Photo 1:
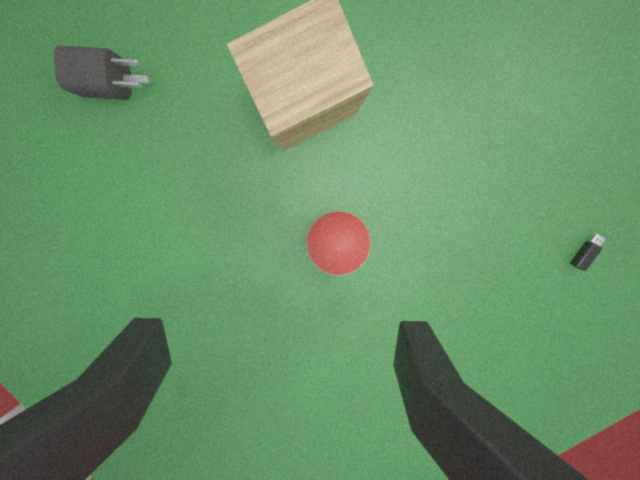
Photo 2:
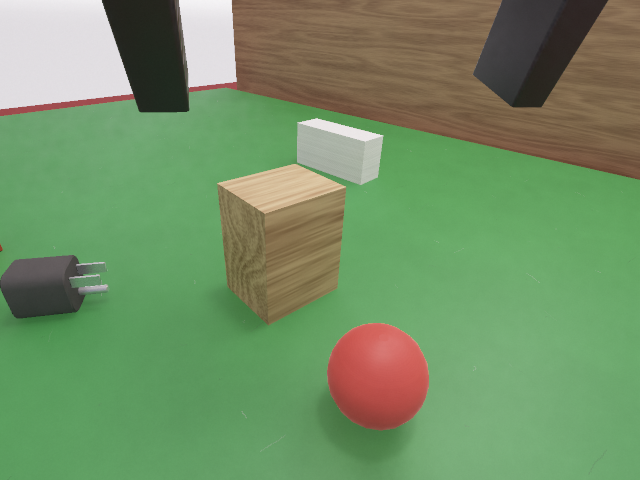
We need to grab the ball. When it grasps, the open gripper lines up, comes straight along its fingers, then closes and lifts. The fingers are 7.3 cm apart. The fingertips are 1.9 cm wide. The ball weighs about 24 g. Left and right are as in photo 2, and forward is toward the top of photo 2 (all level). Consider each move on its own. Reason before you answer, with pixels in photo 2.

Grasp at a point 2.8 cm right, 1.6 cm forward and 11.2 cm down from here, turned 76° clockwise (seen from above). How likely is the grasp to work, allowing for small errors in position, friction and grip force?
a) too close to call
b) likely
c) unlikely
Open fingertips: (347, 316) and (461, 445)
Their height above the table: 2.6 cm
Way in: clear.
The fingers overlap it by 1.8 cm from their tips.
Width at the pads: 4.1 cm
Once gripped, the pads press on it about 10° from head-on.
Weight: about 24 g
Center of mass: (377, 374)
The pads can hold that.
Answer: b

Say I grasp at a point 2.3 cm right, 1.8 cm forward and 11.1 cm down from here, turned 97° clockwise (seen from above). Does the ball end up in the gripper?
Open fingertips: (361, 307) and (414, 449)
Their height above the table: 2.7 cm
Way in: clear.
The fingers overlap it by 1.6 cm from their tips.
Width at the pads: 4.0 cm
Once gripped, the pads press on it about 10° from head-on.
Weight: about 24 g
Center of mass: (377, 374)
The pads can hold that.
Answer: Yes.
